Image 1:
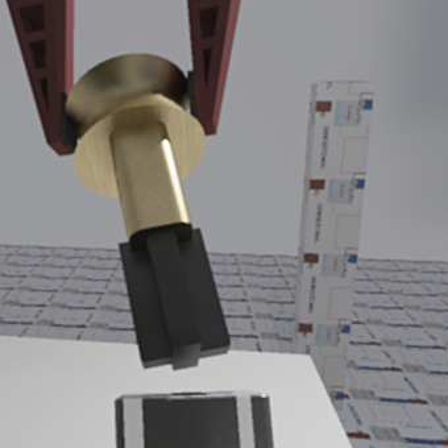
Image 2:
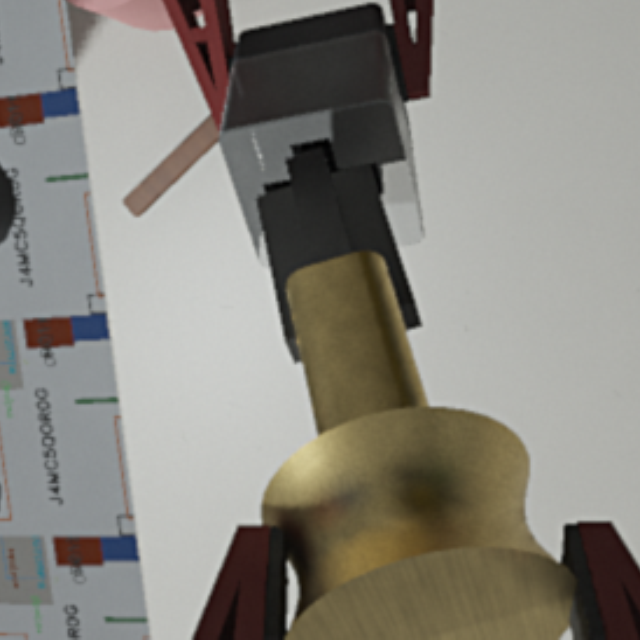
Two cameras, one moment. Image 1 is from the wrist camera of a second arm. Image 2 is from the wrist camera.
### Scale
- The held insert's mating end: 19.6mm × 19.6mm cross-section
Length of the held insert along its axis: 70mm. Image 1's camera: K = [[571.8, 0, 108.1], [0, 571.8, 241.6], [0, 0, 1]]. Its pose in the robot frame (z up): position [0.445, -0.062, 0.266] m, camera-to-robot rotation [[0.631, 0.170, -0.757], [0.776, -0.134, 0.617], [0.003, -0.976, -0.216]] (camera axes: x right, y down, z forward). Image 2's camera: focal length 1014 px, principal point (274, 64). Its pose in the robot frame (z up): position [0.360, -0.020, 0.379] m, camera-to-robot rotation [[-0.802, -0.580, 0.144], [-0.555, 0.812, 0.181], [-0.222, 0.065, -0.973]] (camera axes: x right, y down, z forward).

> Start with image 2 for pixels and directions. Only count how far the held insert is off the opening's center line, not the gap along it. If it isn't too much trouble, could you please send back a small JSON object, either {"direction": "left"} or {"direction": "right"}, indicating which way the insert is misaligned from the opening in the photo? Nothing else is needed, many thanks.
{"direction": "left"}
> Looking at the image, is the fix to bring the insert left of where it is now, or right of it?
The fix is to bring it right.
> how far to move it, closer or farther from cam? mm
farther, 4.9 mm
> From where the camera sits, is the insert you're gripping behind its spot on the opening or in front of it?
In front
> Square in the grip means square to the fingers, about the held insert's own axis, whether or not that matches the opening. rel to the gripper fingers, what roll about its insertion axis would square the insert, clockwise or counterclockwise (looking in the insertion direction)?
clockwise
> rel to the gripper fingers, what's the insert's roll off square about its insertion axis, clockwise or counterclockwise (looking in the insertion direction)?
counterclockwise
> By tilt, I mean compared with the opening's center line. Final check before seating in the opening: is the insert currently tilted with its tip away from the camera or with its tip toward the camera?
It is tilted with its tip 11° toward the camera.
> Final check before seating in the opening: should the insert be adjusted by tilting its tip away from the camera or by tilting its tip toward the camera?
It should be adjusted by tilting its tip 11° away from the camera.
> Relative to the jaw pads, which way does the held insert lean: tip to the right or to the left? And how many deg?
11° left
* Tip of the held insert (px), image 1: (186, 358)
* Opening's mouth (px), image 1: (187, 393)
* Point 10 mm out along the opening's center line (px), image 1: (184, 347)
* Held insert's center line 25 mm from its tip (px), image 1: (162, 255)
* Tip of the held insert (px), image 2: (316, 191)
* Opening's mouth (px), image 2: (323, 189)
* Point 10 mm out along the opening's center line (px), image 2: (323, 224)
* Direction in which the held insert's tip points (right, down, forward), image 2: [-0.16, -0.62, 0.77]
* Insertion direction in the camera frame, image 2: [0.05, -0.46, 0.89]
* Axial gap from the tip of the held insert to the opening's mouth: 7.6 mm
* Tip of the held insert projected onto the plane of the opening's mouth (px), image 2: (317, 165)
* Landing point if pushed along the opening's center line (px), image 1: (188, 394)
